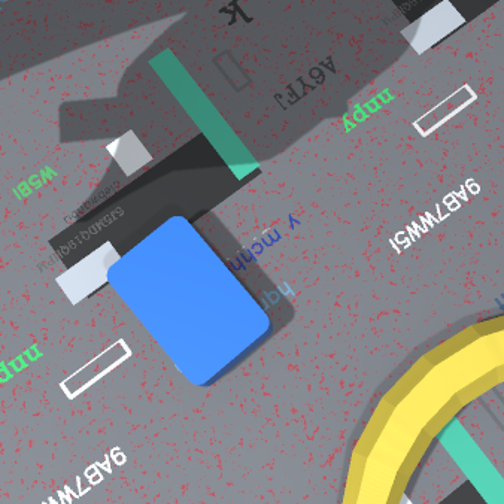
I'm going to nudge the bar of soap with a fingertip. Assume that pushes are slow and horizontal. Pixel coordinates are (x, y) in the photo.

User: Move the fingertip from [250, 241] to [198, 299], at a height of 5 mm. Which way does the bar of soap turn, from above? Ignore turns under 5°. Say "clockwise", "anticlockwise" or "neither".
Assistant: neither
